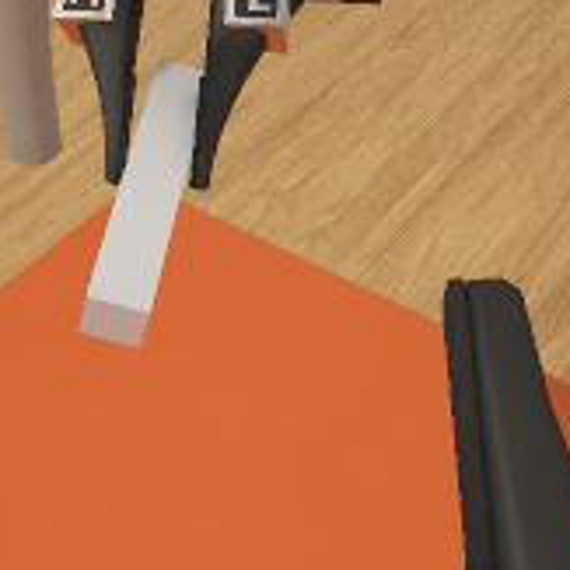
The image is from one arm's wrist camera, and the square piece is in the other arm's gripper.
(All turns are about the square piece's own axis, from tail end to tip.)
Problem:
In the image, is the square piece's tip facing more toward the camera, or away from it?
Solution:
Toward
